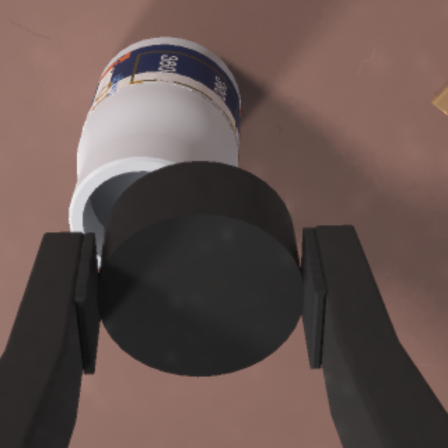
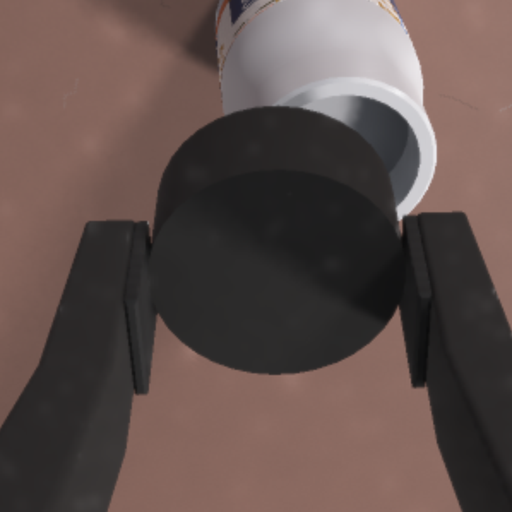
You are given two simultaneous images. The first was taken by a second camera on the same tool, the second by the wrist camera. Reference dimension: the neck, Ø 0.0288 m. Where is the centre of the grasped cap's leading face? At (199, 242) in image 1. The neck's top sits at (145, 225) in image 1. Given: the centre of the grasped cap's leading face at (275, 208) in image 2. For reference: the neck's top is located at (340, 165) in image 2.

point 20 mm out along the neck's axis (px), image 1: (133, 293)
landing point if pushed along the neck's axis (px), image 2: (271, 180)
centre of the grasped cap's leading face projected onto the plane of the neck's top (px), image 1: (201, 218)
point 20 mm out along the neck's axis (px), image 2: (361, 245)
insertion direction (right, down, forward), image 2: [-0.09, -0.55, 0.83]
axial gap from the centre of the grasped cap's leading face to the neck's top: 7.3 mm
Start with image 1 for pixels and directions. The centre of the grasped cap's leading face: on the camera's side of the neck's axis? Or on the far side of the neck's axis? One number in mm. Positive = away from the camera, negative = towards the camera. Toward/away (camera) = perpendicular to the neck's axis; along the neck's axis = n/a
-3.3
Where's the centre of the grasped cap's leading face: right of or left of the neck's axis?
right
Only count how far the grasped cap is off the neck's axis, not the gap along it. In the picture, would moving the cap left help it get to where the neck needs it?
Yes
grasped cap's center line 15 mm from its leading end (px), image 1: (200, 295)
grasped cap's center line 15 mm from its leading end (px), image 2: (277, 272)
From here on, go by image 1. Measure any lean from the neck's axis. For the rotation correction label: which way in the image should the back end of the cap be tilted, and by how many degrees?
Left, 4°
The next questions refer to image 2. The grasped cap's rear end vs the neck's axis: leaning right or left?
left
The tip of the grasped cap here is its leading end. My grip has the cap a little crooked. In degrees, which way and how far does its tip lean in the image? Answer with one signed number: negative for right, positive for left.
-4°
